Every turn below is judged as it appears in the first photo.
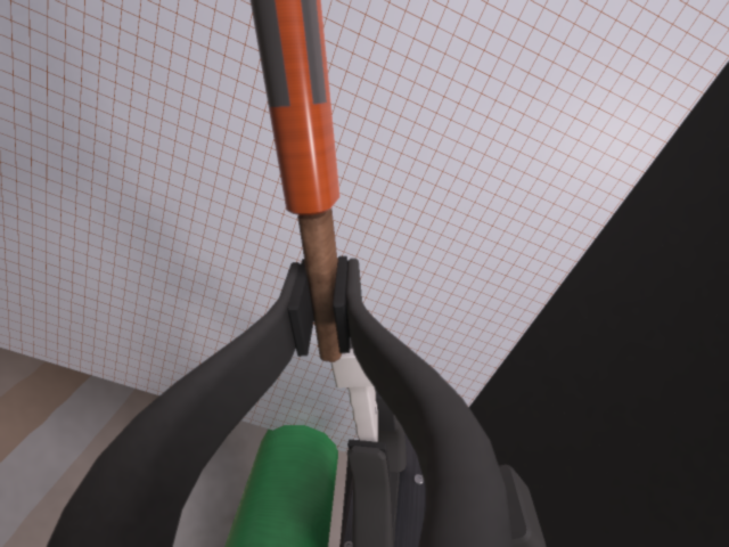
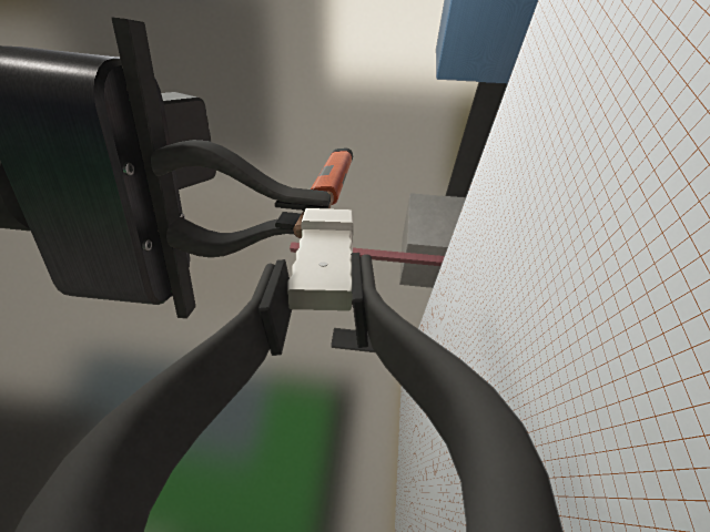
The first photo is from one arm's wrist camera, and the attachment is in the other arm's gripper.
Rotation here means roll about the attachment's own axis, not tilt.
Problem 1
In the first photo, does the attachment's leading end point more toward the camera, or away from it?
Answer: Toward

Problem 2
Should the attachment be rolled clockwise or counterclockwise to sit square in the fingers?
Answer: Clockwise

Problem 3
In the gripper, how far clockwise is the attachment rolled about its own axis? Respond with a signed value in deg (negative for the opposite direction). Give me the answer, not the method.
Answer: -8.2
